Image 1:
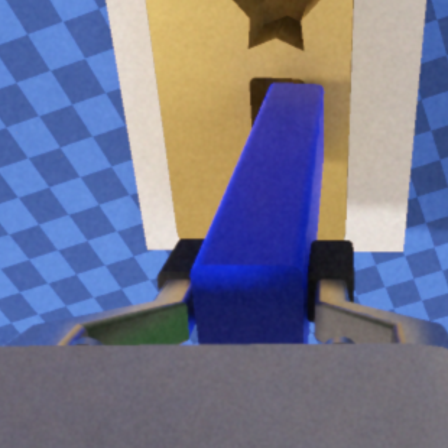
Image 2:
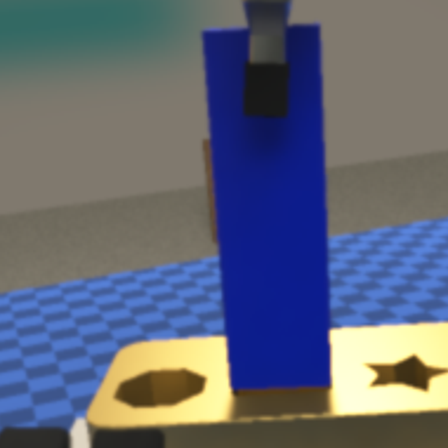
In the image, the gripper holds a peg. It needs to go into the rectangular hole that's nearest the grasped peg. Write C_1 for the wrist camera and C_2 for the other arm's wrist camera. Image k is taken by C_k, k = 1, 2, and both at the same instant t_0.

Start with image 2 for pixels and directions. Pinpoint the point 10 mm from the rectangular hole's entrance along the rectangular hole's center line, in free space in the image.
[280, 353]
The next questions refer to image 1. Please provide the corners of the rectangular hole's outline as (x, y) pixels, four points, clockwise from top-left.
[248, 76], [305, 78], [305, 160], [253, 159]
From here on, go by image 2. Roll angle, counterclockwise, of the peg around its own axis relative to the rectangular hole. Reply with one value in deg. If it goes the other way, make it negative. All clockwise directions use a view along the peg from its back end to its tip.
0
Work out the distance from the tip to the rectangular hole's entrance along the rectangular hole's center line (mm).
5.4
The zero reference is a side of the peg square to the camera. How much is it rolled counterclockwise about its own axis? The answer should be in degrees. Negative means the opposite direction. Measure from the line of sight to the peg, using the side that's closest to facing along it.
-2
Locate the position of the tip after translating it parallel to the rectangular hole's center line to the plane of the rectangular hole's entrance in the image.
[282, 389]
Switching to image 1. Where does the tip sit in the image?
[297, 126]
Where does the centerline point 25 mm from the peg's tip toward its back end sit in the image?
[291, 152]
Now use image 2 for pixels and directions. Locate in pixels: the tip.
[281, 375]
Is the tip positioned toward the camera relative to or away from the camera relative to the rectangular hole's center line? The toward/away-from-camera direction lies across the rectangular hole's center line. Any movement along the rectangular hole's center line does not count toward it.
Toward
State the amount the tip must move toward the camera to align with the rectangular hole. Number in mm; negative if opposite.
-7.8
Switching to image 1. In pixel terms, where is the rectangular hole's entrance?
[278, 120]
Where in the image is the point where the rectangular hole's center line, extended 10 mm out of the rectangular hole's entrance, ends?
[275, 130]
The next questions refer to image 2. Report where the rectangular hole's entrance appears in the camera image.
[282, 380]
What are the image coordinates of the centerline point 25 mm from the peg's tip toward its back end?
[277, 304]
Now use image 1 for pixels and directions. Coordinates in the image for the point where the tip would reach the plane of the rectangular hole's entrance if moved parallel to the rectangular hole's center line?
[298, 120]
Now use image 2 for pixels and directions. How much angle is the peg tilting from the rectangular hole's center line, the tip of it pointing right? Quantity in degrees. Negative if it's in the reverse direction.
-1
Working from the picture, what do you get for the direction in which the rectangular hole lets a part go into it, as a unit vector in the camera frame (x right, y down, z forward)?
[0.08, 0.95, 0.31]
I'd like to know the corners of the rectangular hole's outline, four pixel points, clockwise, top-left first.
[234, 370], [332, 365], [334, 390], [229, 396]
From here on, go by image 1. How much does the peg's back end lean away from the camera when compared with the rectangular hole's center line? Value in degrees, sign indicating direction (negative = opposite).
-1
